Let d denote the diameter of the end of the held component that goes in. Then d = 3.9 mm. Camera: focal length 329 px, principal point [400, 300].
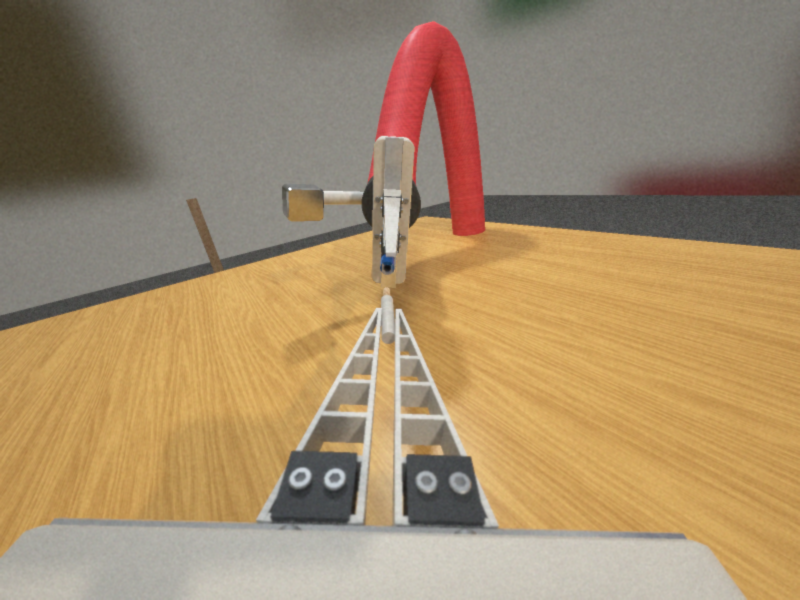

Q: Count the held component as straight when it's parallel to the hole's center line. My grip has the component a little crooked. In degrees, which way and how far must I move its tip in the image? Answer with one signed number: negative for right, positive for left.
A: -2.1°

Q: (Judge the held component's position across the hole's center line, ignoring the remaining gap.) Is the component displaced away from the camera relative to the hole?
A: Yes

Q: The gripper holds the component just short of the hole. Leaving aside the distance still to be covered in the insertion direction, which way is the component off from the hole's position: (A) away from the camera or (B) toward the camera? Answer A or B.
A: A

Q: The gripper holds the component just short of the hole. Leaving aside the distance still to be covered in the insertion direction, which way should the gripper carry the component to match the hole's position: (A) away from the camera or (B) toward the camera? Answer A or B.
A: B
